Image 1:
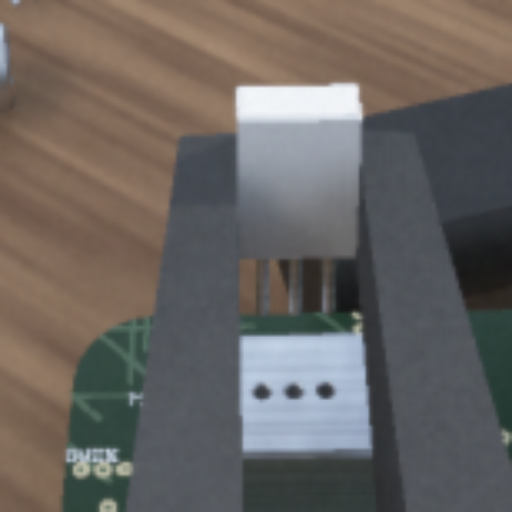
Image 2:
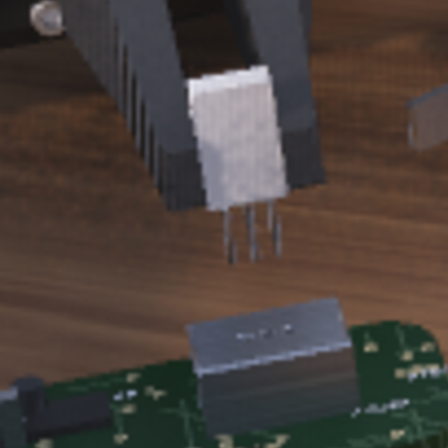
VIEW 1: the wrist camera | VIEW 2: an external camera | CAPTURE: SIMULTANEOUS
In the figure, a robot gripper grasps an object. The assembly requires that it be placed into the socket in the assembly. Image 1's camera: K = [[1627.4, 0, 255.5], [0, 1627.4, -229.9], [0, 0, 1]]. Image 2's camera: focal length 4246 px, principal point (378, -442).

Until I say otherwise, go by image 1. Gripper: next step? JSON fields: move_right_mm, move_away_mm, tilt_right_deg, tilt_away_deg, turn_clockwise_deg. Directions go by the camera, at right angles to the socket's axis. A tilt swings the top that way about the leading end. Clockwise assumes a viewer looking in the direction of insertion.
{"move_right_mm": 0.0, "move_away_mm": -0.1, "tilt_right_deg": 0, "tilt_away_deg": 0, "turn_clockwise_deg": 0}

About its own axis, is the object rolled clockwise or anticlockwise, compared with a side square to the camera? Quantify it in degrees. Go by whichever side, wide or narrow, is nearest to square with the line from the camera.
anticlockwise, 3.0°
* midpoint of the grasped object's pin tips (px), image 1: (295, 310)
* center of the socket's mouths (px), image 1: (294, 390)
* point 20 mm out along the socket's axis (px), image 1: (297, 205)
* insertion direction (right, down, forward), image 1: [0.00, 0.87, 0.50]
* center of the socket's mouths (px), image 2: (268, 332)
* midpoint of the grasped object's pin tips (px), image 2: (256, 258)
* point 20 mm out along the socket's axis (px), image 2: (241, 164)
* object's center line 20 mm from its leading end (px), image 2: (229, 87)
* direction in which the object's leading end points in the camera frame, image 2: [0.13, 0.95, 0.29]
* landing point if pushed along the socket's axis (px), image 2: (268, 333)
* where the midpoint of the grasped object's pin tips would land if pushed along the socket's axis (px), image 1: (293, 389)
